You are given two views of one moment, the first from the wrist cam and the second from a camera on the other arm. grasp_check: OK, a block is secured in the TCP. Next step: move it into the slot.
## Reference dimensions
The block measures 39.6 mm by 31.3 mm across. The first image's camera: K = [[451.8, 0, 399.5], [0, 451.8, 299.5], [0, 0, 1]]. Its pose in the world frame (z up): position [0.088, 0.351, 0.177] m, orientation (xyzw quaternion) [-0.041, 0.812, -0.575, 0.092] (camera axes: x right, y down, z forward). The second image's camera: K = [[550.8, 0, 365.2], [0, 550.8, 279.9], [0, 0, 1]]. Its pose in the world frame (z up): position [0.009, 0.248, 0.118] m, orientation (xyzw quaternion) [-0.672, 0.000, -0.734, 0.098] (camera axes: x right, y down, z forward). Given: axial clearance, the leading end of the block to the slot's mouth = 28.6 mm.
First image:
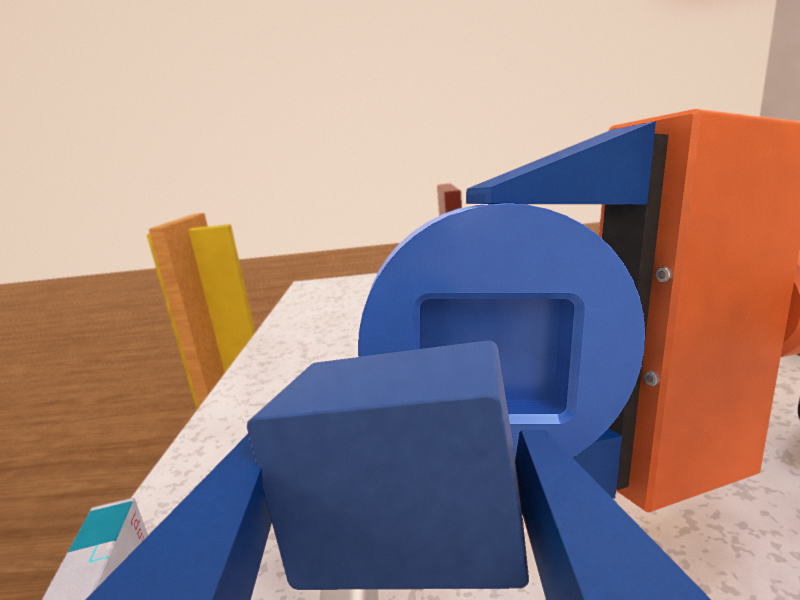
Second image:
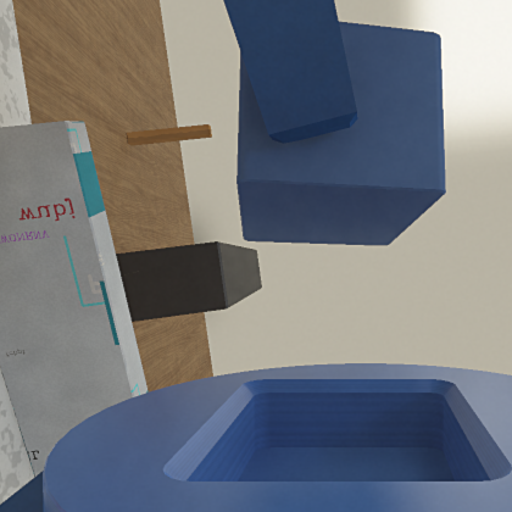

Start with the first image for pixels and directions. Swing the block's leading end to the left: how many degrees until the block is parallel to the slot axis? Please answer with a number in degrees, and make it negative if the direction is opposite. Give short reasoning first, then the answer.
Leading end at (411, 422)
20 mm back along its center line: (391, 478)
If it were straight, that would be at (415, 479)
The difference has a component of 22.3 px to the left
At about 5.99 px/mm, that's 22.3 / 5.99 = 3.7 mm
Its back end leans asin(3.7 / 20) = 11° that way, so its leading end points to the right
Final answer: +11
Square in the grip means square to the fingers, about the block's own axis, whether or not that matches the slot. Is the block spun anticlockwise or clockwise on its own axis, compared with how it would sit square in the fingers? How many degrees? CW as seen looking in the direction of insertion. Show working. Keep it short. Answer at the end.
Across its leading end, its midline runs from (323, 430) to (508, 414)
Square in the fingers, that would run from (321, 414) to (509, 431)
So it's rolled about 11° anticlockwise
Final answer: 11 deg anticlockwise
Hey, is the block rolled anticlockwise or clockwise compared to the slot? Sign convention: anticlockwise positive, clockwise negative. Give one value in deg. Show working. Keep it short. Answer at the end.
Across its leading end, its midline runs from (323, 430) to (508, 414)
Matched to the slot, that would run from (321, 414) to (509, 431)
So it's rolled about 11° anticlockwise
Final answer: +11
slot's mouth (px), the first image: (496, 360)
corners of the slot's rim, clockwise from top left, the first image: (420, 300), (577, 300), (568, 417), (419, 417)
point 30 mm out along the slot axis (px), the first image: (527, 409)
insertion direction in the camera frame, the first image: [0.00, -0.20, 0.98]
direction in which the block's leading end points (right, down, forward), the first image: [0.19, -0.20, 0.96]
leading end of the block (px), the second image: (329, 220)
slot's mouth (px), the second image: (344, 415)
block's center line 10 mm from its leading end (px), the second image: (329, 167)
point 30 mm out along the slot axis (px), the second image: (344, 199)
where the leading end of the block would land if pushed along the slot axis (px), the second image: (329, 377)
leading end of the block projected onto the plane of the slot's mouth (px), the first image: (408, 373)
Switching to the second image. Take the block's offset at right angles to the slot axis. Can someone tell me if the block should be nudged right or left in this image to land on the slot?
It should be nudged right.
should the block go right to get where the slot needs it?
yes
